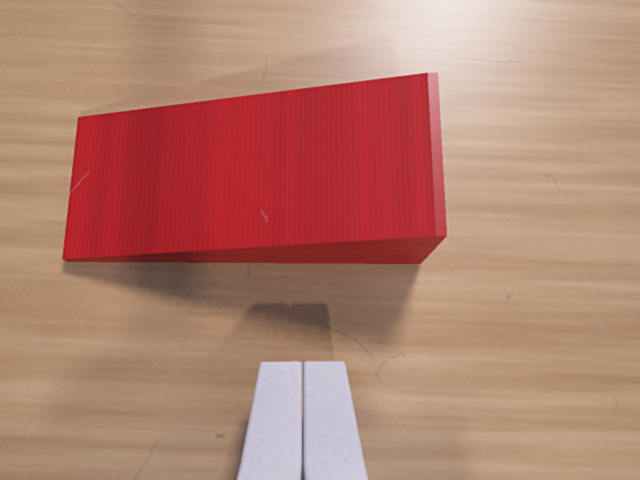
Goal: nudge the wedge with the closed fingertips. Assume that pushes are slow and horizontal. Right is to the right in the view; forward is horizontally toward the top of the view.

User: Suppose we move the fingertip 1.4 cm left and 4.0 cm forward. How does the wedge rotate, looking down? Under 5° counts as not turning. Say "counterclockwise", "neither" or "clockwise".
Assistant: clockwise
